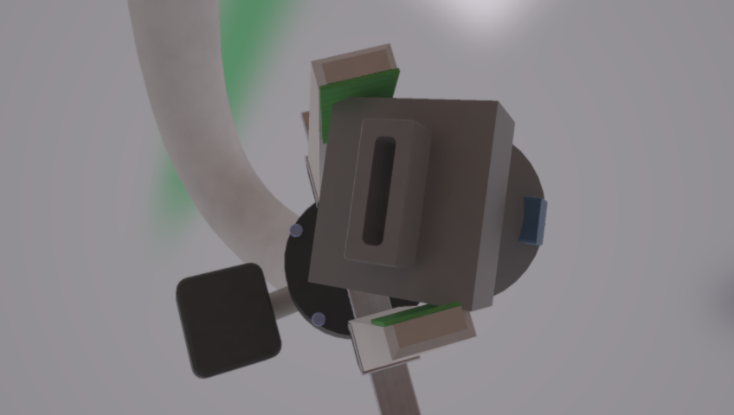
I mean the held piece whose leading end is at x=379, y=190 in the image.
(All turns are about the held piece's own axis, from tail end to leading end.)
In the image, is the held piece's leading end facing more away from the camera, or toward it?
toward
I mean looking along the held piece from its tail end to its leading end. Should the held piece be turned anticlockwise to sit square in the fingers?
no
